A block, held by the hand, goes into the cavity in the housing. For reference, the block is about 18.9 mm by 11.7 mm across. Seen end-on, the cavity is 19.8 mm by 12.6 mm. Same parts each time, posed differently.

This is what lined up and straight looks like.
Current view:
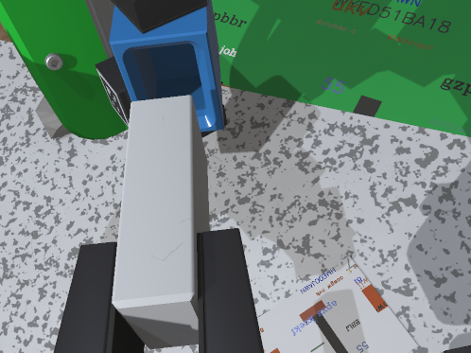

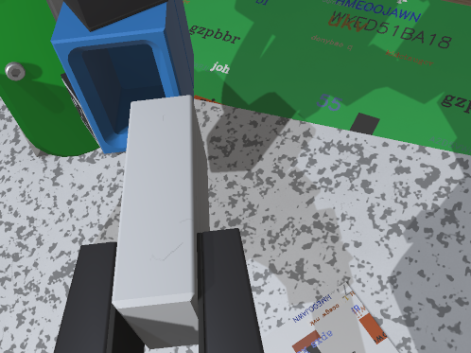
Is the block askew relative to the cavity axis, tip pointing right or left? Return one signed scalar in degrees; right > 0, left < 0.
-1

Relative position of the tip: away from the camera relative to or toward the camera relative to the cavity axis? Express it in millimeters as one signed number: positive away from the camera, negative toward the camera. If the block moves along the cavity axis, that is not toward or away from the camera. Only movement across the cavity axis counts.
6.1

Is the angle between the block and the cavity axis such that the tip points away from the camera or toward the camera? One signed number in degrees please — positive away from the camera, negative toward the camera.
-2
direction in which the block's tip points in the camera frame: [-0.08, -0.83, 0.55]

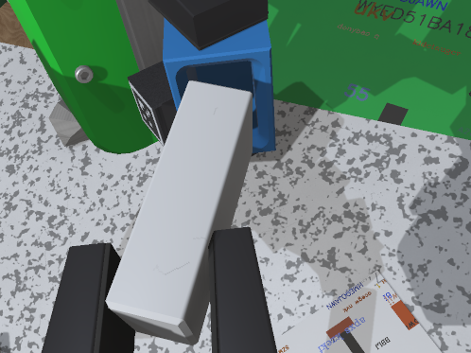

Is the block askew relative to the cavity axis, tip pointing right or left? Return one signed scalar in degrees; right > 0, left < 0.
18

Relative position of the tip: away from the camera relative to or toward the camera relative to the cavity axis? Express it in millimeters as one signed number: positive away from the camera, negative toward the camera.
-1.8

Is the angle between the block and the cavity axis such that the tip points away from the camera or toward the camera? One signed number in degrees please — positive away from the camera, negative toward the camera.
-10
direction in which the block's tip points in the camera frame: [0.23, -0.89, 0.39]

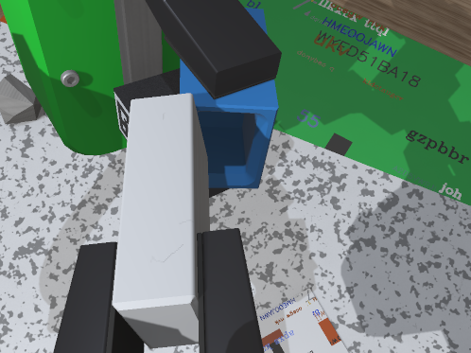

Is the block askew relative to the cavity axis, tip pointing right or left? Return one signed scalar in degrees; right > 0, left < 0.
0

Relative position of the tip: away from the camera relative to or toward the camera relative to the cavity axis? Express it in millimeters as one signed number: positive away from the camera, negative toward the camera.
-7.3

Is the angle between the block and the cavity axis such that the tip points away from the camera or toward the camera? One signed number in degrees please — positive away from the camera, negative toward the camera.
0
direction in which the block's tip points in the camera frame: [-0.08, -0.84, 0.54]

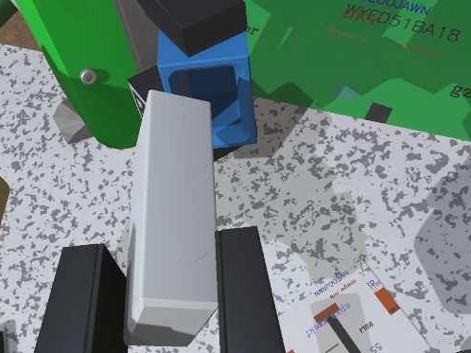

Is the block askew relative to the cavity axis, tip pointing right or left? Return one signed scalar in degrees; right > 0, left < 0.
0

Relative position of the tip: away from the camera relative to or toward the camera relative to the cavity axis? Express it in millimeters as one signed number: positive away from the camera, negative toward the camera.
-6.9

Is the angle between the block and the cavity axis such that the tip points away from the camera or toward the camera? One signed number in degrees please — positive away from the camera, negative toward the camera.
-2
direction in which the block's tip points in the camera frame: [-0.08, -0.85, 0.52]

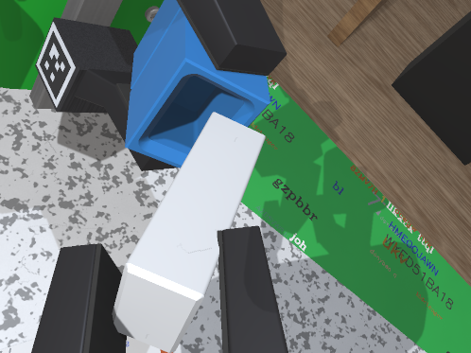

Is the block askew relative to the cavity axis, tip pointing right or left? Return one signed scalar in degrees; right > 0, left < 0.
18

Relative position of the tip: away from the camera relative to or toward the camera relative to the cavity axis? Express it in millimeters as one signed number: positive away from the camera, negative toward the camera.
5.0

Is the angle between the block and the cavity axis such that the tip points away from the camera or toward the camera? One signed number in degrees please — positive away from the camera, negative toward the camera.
11
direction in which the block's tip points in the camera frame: [0.23, -0.68, 0.70]

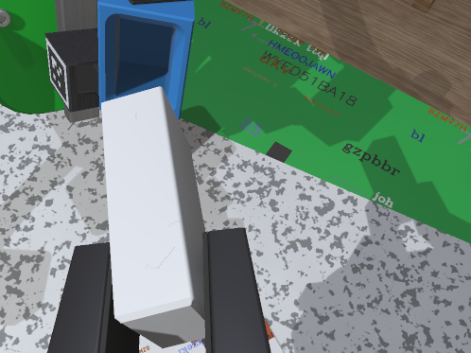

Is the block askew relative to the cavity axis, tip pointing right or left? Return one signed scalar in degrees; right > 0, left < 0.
-8

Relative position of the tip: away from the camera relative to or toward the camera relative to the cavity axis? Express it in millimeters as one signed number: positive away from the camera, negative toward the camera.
-0.6

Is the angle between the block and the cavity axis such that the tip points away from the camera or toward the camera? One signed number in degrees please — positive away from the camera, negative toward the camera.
-8
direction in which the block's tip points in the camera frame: [-0.20, -0.86, 0.47]

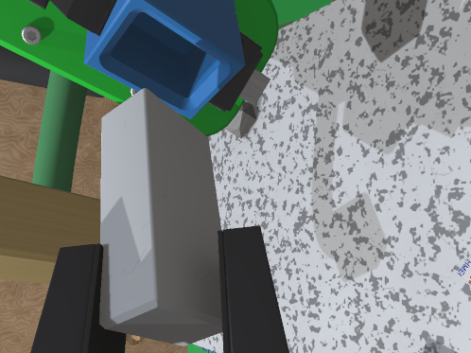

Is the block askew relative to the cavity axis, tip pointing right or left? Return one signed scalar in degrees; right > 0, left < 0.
-2

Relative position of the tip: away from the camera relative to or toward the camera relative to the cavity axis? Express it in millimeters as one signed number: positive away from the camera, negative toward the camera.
5.0

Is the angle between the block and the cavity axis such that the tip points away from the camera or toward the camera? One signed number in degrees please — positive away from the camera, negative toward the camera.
-1
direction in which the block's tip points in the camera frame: [-0.16, -0.85, 0.50]
